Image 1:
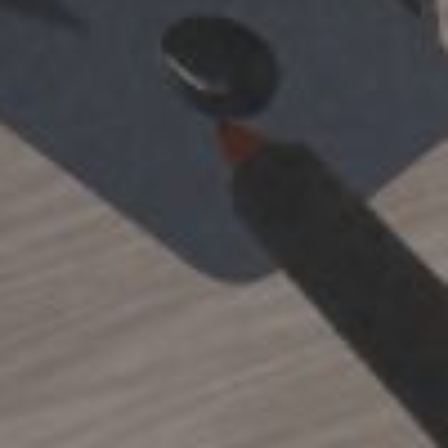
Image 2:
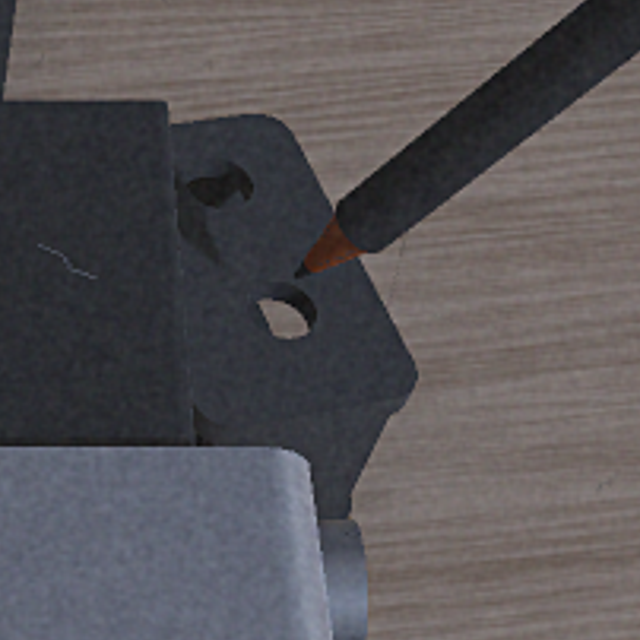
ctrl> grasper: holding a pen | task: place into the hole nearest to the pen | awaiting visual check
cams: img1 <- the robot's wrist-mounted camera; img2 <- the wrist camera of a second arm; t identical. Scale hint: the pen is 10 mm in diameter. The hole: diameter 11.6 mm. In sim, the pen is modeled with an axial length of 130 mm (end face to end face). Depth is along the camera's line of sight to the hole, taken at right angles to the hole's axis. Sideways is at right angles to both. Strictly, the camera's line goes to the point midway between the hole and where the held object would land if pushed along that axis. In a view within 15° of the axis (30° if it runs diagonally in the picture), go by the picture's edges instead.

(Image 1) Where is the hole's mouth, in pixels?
[219, 68]
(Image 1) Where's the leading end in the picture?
[220, 124]
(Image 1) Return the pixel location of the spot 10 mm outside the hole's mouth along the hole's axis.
[217, 122]
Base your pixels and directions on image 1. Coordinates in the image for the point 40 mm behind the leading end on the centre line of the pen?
[392, 309]
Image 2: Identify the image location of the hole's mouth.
[281, 309]
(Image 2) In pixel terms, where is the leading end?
[295, 277]
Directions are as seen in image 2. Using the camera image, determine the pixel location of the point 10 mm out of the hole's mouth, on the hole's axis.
[297, 270]
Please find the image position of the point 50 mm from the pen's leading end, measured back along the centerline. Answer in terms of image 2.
[518, 100]
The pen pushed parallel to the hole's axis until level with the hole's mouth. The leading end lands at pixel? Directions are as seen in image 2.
[281, 312]
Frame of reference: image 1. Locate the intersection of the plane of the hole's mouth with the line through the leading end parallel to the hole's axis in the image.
[222, 74]
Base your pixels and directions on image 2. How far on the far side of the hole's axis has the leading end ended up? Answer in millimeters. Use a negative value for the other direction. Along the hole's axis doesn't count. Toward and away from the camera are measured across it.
-1
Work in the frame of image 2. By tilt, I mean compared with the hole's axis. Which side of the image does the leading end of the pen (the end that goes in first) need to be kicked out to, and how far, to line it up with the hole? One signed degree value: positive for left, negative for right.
-23°
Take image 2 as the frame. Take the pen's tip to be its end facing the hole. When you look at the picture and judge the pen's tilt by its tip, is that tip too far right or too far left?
The tip is too far left.
